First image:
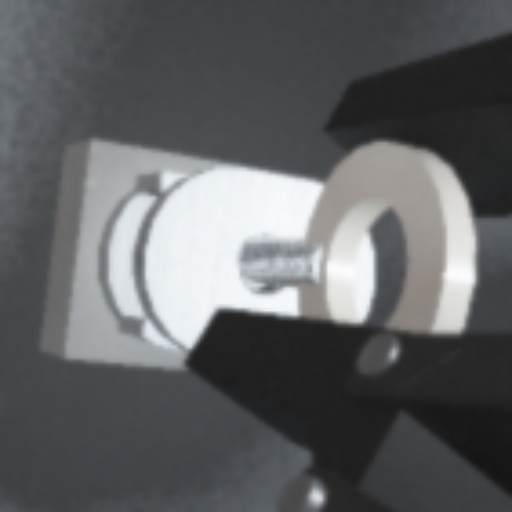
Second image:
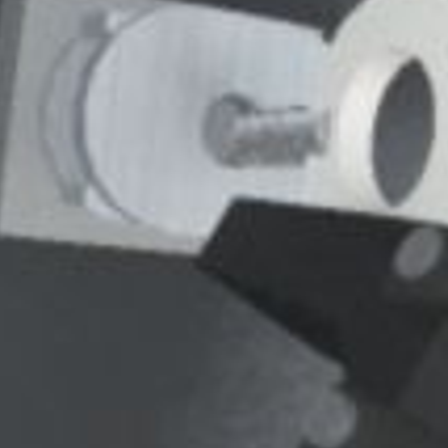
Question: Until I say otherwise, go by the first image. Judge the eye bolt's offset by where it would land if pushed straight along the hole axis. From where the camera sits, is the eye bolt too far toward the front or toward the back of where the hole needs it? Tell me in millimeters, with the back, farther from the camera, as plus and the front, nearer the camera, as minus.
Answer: -2.3 mm
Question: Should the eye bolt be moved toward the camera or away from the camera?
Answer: away from the camera
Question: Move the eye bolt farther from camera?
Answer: Yes
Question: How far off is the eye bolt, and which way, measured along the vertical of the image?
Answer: 1.0 mm toward the top
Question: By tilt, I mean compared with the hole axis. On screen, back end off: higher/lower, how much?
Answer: Lower, 2°
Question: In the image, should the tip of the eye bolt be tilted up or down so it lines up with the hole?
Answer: down
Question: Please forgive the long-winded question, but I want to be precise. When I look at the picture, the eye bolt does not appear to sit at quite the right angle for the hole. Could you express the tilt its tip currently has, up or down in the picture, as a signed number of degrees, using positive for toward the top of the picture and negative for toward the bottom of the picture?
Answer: +2°
